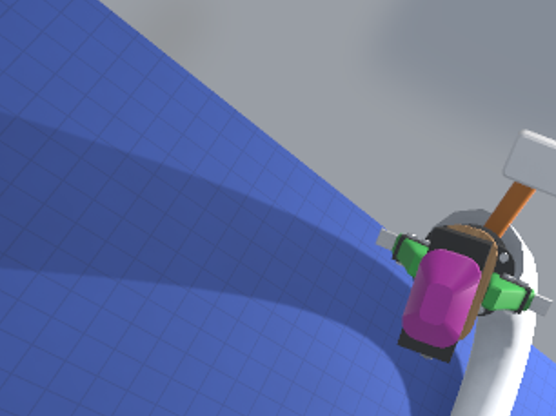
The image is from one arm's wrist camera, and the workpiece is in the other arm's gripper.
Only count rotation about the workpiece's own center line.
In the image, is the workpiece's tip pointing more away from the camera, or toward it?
toward
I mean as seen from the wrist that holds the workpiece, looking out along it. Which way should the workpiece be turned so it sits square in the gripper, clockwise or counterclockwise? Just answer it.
counterclockwise
